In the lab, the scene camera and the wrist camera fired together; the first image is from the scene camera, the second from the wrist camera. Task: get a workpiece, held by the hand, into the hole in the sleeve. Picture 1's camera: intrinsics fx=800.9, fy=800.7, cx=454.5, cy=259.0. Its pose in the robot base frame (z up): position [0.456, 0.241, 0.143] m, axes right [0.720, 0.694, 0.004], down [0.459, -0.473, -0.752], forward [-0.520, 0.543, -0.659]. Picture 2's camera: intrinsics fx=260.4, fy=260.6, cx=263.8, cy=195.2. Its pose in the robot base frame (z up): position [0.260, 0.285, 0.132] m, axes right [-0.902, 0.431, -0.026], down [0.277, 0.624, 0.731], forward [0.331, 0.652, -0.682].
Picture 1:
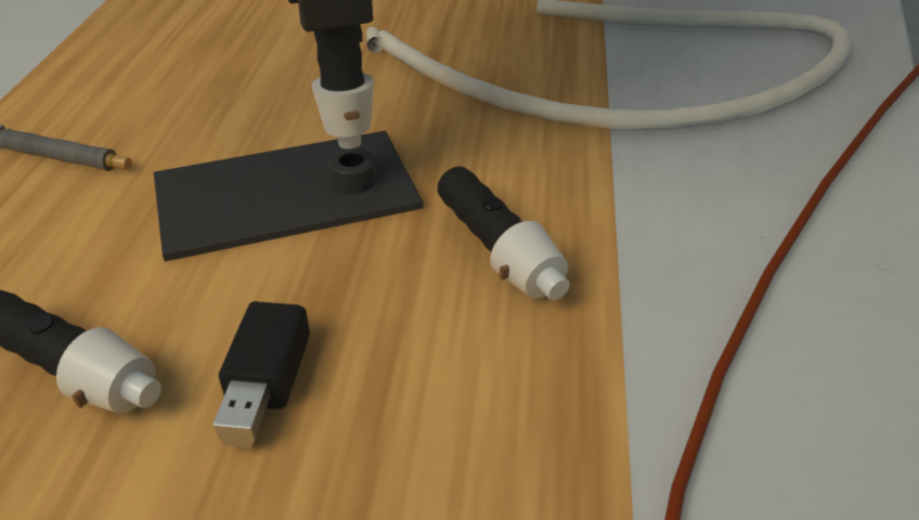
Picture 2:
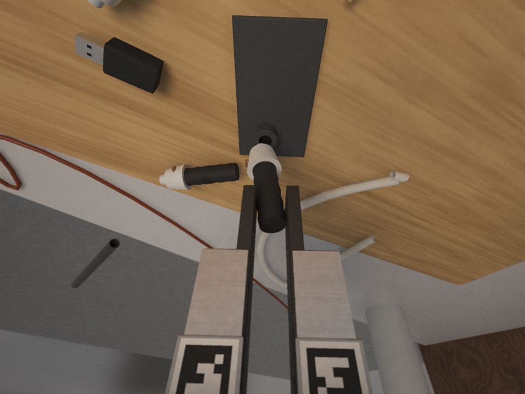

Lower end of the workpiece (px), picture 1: (350, 144)
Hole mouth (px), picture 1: (351, 159)
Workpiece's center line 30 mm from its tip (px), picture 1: (337, 40)
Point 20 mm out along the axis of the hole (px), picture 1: (345, 99)
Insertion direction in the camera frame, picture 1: [0.00, 0.75, 0.66]
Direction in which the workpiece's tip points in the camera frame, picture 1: [0.03, 0.83, 0.56]
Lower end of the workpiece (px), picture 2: (260, 147)
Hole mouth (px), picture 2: (265, 141)
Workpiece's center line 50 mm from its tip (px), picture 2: (272, 222)
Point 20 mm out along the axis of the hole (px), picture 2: (264, 164)
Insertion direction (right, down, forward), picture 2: [0.03, -0.73, 0.68]
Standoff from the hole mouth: 6.8 mm
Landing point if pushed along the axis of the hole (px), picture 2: (261, 140)
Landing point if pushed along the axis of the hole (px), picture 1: (351, 163)

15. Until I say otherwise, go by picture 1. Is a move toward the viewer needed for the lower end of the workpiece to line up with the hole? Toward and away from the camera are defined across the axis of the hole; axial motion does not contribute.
No

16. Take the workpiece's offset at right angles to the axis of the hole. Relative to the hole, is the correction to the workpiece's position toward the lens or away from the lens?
Away from the lens

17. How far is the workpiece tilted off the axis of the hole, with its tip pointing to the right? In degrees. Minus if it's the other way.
1

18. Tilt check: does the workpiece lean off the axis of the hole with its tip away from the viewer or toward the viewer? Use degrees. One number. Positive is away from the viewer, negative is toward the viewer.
-7
